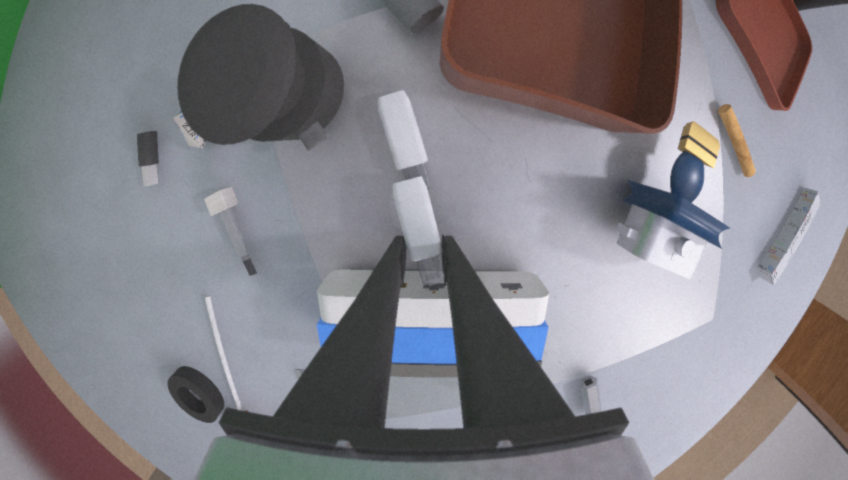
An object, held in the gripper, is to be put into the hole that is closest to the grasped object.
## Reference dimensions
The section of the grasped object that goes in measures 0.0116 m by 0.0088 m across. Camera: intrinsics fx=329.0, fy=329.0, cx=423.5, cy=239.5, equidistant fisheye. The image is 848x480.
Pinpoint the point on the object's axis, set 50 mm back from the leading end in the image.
(410, 192)

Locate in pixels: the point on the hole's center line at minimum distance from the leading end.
(434, 280)

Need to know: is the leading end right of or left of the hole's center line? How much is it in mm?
Left, 0.3 mm

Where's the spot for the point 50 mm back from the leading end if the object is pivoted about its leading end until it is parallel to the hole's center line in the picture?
(434, 190)

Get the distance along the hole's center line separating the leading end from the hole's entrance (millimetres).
3.2 mm

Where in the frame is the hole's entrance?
(434, 285)

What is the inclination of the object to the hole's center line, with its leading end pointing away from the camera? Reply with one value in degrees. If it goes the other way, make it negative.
-7

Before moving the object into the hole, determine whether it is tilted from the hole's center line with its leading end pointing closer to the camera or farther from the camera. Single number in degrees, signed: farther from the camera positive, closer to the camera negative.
-7

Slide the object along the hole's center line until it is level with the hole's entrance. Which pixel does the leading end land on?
(433, 286)

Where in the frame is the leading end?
(433, 281)

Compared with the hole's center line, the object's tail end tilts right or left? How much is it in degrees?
Left, 15 deg

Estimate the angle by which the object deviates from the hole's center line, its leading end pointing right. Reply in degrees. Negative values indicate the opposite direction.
15
